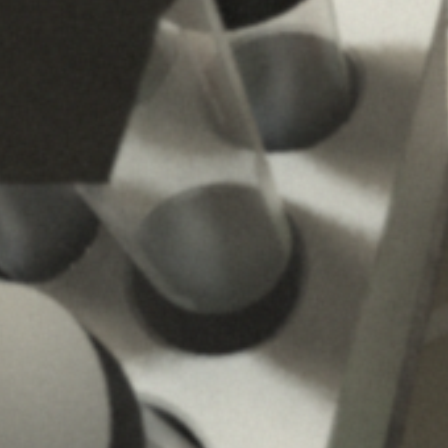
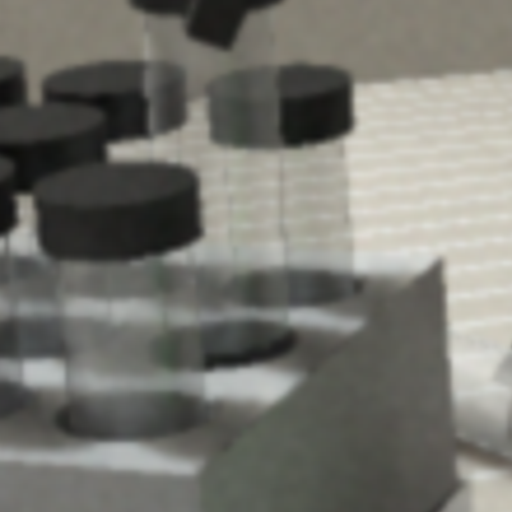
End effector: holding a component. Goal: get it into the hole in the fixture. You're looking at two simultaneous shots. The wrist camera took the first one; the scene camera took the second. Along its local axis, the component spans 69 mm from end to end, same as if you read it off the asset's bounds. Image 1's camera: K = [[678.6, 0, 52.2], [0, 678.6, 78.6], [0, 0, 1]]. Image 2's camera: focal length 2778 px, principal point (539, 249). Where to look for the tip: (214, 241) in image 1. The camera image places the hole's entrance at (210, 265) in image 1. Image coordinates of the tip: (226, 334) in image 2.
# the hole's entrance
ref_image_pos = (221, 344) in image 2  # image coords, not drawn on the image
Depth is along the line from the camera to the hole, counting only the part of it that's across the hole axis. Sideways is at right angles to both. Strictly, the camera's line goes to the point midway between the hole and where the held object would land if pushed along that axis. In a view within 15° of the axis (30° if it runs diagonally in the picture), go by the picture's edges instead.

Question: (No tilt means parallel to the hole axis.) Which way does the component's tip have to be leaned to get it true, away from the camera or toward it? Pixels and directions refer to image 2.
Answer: Toward
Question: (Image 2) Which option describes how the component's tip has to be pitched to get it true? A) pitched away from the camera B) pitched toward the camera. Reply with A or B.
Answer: B
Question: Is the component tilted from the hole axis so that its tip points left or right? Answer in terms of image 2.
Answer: Left
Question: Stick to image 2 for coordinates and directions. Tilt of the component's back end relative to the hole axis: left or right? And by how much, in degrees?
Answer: 2° right
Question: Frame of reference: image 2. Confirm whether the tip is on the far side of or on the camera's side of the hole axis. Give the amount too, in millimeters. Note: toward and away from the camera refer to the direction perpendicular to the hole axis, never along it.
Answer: 3.4 mm to the far side
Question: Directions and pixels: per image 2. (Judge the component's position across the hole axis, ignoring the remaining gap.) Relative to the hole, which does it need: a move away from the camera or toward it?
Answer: toward
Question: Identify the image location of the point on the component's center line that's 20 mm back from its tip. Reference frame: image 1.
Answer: (179, 177)
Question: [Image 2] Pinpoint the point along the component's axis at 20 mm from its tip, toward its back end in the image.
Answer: (220, 225)
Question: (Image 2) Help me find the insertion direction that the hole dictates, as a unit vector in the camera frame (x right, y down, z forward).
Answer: [0.05, 0.95, 0.30]
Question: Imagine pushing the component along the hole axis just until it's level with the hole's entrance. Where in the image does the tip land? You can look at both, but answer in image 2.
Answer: (227, 337)
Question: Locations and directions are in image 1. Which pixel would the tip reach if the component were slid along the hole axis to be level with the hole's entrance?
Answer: (215, 243)
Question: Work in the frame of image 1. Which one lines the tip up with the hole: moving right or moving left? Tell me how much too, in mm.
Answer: 2.3 mm left
